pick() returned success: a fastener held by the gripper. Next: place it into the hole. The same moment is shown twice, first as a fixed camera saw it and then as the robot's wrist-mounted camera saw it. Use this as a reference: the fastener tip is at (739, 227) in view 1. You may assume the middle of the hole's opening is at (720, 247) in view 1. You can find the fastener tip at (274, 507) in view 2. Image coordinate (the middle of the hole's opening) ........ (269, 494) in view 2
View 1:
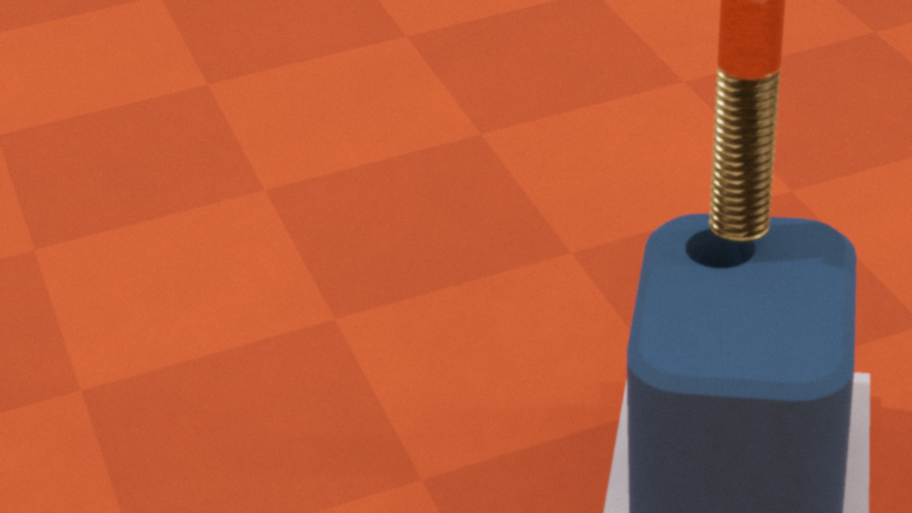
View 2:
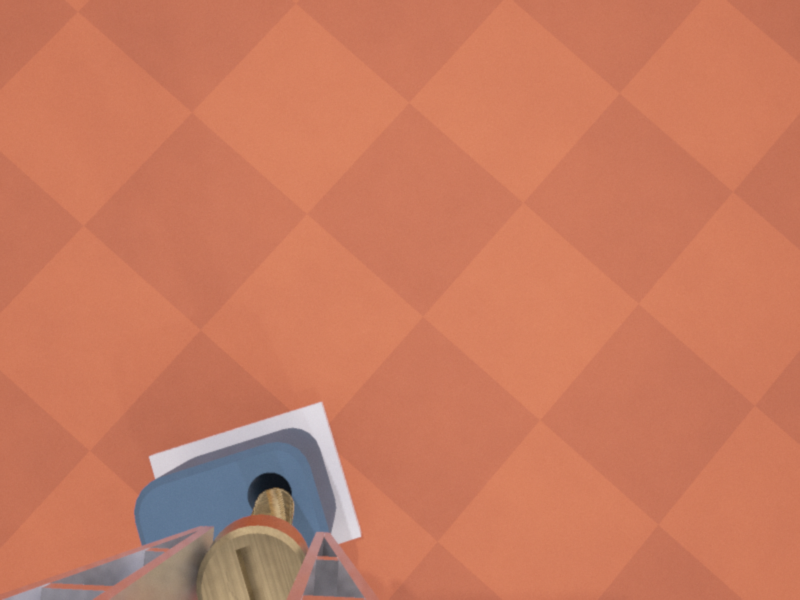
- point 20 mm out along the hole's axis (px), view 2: (257, 512)
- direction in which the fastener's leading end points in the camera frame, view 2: [-0.12, 0.08, 0.99]
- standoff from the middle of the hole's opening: 0.0036 m
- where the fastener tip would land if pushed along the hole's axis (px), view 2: (276, 504)
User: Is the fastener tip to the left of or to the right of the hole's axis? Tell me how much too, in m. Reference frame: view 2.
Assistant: 0.0018 m right
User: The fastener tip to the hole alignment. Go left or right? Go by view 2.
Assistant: left
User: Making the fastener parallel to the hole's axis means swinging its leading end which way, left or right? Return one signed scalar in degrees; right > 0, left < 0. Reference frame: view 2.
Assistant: 4
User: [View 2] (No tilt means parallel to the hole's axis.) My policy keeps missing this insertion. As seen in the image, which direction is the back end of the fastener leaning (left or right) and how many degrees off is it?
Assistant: Right, 4 degrees
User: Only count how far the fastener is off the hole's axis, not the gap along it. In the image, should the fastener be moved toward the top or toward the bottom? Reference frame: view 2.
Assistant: Top
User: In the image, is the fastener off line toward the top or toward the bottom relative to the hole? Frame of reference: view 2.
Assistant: Toward the bottom
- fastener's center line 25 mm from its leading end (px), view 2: (267, 533)
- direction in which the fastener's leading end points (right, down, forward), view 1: [0.03, 0.85, 0.53]
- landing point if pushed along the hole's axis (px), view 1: (738, 245)
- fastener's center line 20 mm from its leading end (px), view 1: (745, 118)
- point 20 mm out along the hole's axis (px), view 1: (722, 144)
